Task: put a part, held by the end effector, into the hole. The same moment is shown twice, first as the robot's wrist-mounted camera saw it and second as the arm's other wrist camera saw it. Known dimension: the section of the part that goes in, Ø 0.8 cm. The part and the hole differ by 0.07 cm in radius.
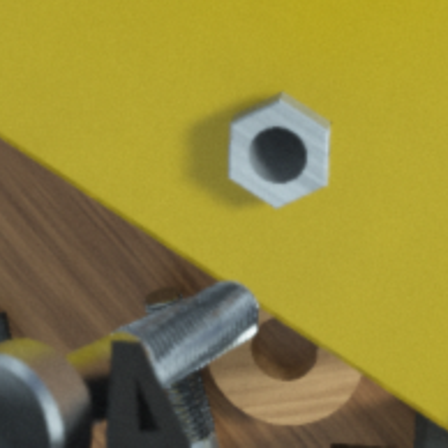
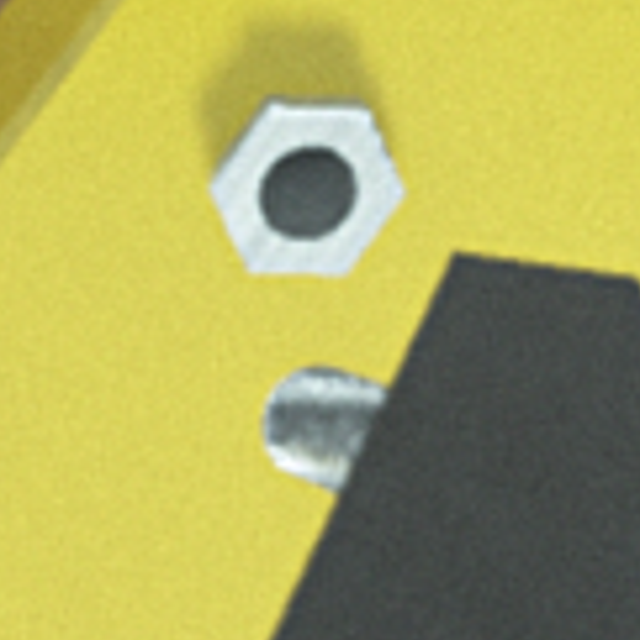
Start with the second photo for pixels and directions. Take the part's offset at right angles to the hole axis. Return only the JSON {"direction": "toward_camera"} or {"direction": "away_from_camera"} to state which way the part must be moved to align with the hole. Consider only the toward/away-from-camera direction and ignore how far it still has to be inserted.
{"direction": "away_from_camera"}
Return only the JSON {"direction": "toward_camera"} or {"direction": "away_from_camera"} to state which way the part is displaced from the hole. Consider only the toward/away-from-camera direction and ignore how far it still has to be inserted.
{"direction": "toward_camera"}
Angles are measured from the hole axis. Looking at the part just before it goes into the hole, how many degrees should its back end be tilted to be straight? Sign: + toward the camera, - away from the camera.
-14°
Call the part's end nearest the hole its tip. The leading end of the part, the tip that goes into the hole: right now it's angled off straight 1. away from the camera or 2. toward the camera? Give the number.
1
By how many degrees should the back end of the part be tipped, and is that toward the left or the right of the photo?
15°, toward the left.
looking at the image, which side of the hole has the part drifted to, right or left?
left
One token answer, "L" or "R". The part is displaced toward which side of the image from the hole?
L
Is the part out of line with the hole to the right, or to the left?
left
